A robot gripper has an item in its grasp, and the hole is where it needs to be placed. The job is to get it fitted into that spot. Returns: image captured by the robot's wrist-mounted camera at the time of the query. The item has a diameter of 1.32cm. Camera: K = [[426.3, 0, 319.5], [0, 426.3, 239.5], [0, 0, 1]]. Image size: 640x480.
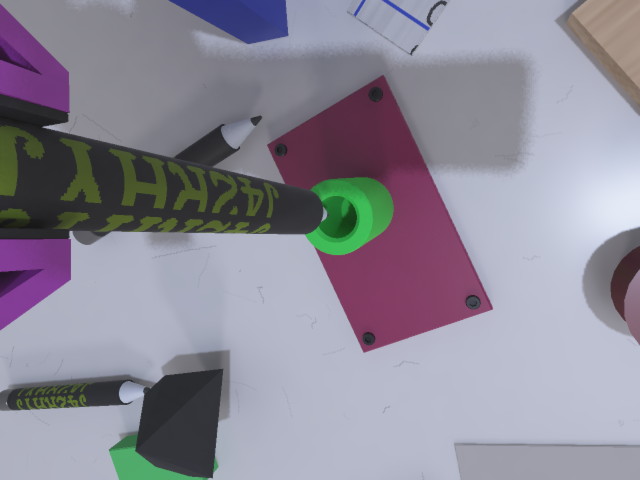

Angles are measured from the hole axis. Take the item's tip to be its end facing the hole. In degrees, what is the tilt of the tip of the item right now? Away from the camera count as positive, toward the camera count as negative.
-2°
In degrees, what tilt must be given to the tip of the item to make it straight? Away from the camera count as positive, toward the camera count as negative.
+2°
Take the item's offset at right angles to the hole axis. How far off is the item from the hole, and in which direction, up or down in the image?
1.6 mm up
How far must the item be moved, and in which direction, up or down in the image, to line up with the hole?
1.6 mm down
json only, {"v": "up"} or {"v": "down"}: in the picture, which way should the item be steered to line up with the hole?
{"v": "down"}
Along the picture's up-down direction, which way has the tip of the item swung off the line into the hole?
Downward
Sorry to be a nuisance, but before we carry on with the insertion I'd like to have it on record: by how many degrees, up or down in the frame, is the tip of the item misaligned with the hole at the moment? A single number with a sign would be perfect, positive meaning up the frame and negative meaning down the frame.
-9°
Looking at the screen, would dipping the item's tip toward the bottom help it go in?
No
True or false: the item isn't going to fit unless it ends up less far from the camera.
True
